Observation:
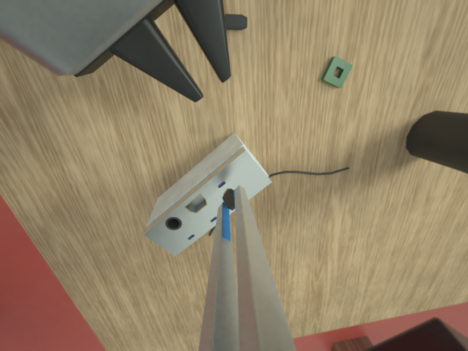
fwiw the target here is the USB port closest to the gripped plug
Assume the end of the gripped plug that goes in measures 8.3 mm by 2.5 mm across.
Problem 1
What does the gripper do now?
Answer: Swing the gripped plug's back end 8° to the left and 5° further from the camera, pivoting on its tip. Twist it 12° clockwise, as seen from its back end. Shift the gripped plug 2.9 mm to the left and 2.1 mm nearer to the camera. Then guide it straight in.
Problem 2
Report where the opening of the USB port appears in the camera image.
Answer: [221, 184]
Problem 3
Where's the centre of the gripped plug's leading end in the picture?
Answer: [226, 191]
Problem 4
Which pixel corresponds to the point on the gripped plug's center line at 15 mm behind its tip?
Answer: [229, 198]
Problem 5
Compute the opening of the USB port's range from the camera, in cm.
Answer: 19.2 cm
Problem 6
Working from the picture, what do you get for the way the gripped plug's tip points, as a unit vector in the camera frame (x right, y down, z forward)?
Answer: [-0.25, -0.30, 0.92]
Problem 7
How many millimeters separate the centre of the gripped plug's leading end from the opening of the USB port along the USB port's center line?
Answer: 11.9 mm
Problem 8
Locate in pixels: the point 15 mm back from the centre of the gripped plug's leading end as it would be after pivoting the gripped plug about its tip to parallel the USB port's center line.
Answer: [227, 199]
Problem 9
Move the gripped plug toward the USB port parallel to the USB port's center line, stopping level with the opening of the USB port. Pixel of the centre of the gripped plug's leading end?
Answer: [224, 186]
